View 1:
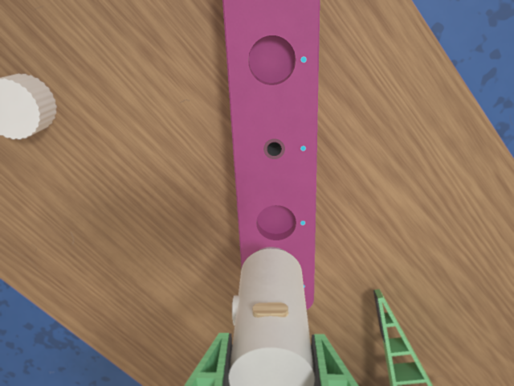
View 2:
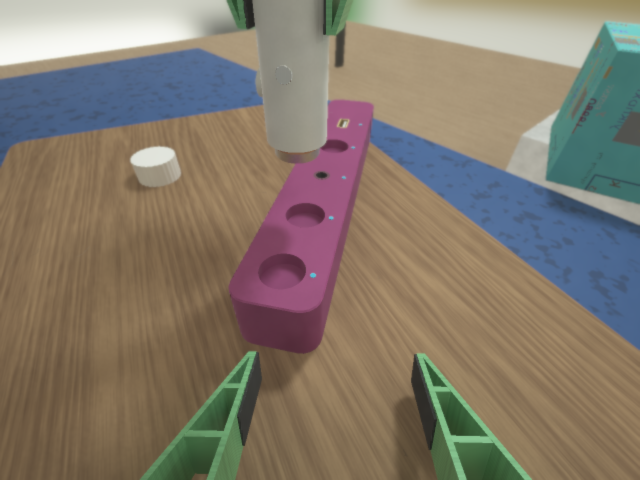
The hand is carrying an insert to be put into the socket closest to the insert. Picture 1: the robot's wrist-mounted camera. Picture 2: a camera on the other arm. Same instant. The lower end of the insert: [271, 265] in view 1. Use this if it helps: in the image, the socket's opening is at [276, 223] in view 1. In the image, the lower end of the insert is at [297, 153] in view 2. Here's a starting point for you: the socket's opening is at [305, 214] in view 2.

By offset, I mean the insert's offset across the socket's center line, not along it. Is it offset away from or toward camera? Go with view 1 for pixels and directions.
Away
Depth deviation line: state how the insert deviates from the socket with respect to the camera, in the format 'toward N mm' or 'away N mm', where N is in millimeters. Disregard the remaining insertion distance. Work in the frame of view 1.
away 1.2 mm
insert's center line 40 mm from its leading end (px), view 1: [271, 349]
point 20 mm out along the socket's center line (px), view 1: [276, 248]
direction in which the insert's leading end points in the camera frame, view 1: [0.03, -0.41, 0.91]
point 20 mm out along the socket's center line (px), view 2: [304, 174]
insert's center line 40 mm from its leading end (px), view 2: [292, 26]
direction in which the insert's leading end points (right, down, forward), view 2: [-0.02, 0.74, 0.68]
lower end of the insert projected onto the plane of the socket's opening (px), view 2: [299, 215]
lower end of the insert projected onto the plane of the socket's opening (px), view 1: [271, 225]
